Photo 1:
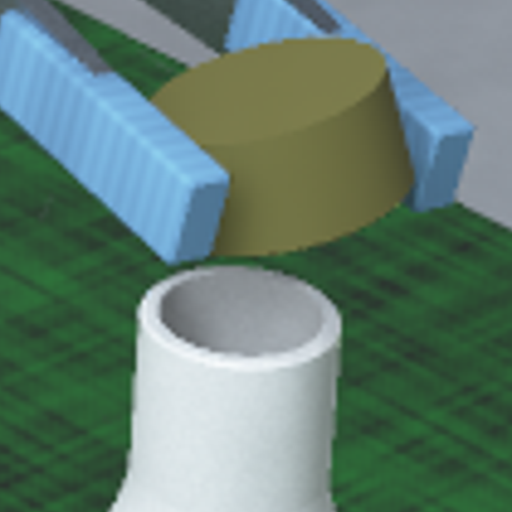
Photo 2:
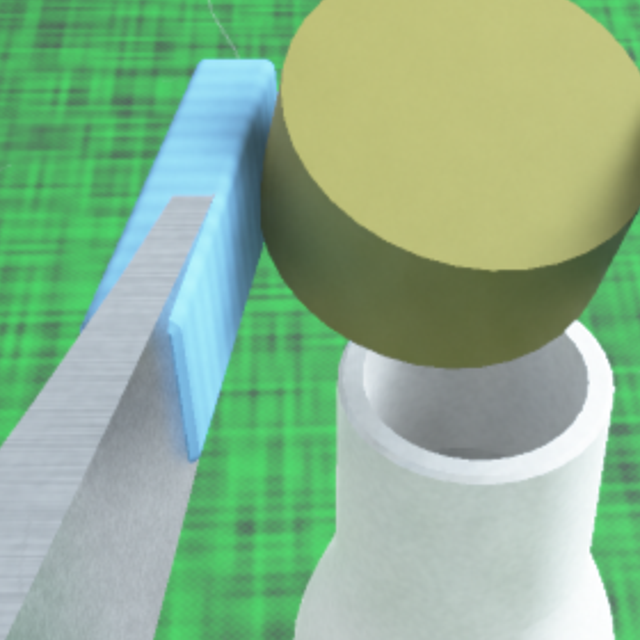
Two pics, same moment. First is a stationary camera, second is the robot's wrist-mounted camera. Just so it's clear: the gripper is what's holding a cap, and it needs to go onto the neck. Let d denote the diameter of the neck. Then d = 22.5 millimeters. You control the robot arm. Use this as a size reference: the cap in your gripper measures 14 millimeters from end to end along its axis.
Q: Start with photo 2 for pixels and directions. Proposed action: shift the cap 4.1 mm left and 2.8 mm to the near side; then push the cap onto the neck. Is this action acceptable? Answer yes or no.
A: No. That move goes the wrong way. Swing the cap's top 10° left and 15° to the far side, pivoting on its leading end. Shift the cap 4.1 mm right and 2.8 mm to the near side. Then guide it straight on.
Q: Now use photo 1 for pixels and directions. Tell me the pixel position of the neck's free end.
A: [240, 314]
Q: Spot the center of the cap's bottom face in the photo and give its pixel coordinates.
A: [293, 202]
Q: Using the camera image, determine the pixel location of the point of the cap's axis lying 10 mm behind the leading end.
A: [272, 120]
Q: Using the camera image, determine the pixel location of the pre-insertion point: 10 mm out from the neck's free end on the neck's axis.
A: [246, 235]
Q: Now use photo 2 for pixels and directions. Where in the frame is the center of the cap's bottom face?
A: [436, 214]
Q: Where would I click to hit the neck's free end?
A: [476, 374]
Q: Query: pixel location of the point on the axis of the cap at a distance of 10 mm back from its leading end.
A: [463, 137]
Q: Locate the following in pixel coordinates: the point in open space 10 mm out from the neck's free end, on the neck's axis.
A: [484, 283]
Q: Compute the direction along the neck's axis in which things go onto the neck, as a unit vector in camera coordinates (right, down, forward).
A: [-0.09, 0.80, 0.60]
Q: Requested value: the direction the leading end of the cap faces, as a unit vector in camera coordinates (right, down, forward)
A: [-0.26, 0.59, 0.76]
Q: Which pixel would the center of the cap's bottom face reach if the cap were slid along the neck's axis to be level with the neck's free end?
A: [428, 347]
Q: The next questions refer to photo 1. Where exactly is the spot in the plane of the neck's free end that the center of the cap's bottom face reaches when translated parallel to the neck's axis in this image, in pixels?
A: [284, 315]
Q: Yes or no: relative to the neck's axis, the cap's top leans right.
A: no
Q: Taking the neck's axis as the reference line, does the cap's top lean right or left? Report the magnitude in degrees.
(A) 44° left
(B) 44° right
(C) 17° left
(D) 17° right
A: C
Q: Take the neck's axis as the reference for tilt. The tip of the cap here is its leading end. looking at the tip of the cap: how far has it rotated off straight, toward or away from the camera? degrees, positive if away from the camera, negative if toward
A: -4°
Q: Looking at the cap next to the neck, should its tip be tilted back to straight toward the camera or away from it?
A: Its tip should be tilted back away from the camera.
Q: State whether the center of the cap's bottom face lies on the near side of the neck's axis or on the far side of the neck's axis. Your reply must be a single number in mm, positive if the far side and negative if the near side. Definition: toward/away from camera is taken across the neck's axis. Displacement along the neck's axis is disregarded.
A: 0.6
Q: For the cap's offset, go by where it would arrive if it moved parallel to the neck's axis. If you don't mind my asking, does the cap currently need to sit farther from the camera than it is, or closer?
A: closer
